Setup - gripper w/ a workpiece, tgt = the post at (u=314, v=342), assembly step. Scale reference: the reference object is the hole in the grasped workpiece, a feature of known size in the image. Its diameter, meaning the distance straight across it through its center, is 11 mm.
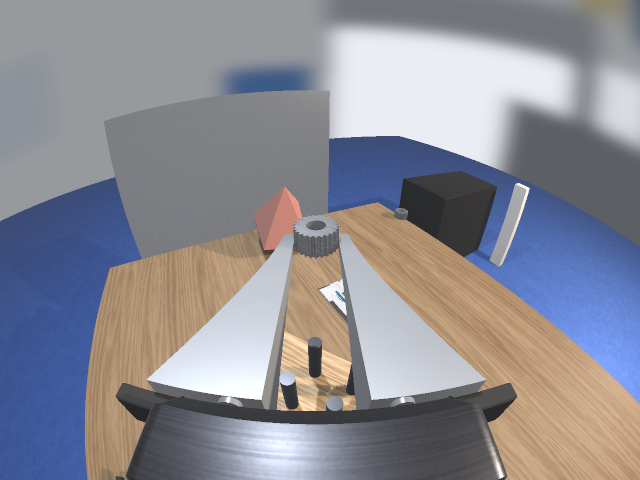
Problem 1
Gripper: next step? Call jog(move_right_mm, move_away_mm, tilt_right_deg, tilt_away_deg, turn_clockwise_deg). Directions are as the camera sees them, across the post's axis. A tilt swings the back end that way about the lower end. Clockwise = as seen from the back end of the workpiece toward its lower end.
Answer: jog(-1.1, -13.6, 1, 0, 0)
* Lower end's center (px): (316, 245)
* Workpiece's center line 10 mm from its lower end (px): (316, 230)
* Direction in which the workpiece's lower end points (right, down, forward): [0.02, 0.85, 0.52]
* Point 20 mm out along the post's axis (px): (314, 325)
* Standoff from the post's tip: 74.3 mm
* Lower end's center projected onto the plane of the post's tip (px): (316, 328)
